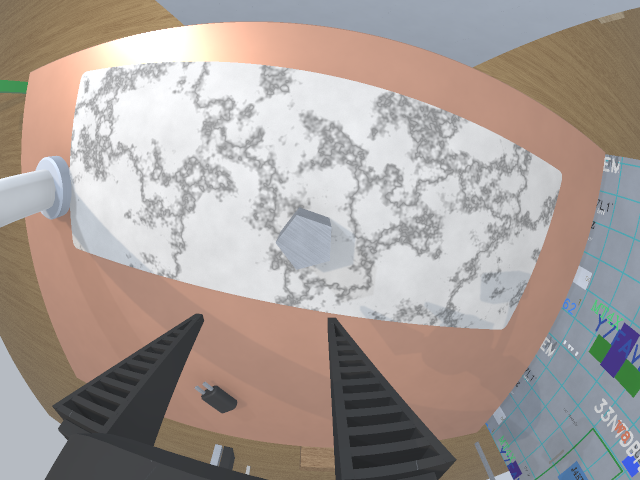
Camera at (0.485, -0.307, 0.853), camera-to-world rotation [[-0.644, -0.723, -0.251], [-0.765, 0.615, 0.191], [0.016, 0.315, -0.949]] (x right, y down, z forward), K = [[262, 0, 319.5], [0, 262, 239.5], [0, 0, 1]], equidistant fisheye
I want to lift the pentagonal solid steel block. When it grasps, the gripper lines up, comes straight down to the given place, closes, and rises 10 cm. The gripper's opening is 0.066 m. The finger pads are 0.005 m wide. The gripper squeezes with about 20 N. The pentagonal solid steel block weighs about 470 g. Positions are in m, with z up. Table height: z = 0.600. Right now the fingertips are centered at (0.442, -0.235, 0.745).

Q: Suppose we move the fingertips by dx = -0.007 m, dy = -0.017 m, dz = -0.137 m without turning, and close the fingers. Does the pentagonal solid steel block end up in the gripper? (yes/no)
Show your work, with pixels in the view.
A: Open fingertips: (272, 232) and (339, 232)
Their height above the table: 0.009 m
Way in: clear.
The fingers overlap it by 0.026 m from their tips.
Width at the pads: 0.048 m
Once gripped, the pads press on it head-on.
Weight: about 470 g
Center of mass: (306, 237), 0.004 m horizontally from the middle of where it's gripped
The pads can hold that.
Answer: yes

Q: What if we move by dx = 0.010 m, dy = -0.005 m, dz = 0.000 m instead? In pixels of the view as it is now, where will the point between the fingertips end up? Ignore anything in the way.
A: (255, 303)

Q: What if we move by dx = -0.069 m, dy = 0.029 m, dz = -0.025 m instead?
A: (310, 378)
